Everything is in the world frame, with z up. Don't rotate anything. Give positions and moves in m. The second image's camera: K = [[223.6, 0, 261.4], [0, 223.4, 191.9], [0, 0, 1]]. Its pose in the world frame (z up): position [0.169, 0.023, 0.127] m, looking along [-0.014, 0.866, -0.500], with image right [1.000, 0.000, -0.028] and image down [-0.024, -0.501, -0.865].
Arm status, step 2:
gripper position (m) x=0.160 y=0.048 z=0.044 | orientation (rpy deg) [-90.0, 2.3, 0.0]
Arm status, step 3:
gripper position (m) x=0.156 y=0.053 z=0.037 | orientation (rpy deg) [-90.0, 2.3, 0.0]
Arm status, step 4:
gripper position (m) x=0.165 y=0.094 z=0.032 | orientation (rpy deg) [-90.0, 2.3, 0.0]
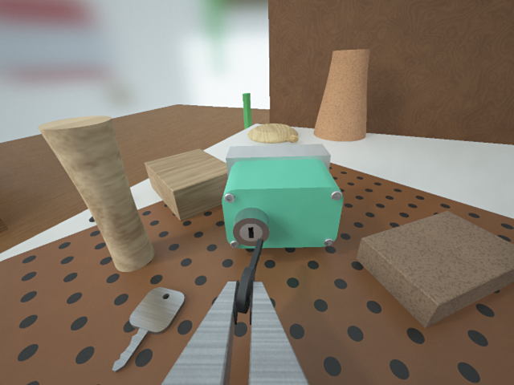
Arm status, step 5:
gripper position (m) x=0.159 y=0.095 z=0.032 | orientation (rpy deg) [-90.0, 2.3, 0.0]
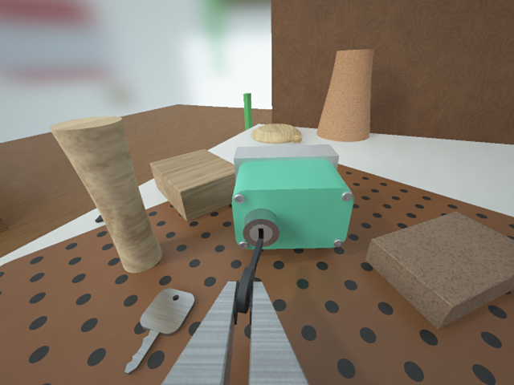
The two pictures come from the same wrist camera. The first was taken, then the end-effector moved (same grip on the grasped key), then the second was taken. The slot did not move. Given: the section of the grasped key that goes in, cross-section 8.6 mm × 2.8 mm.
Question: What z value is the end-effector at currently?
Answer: 0.032 m
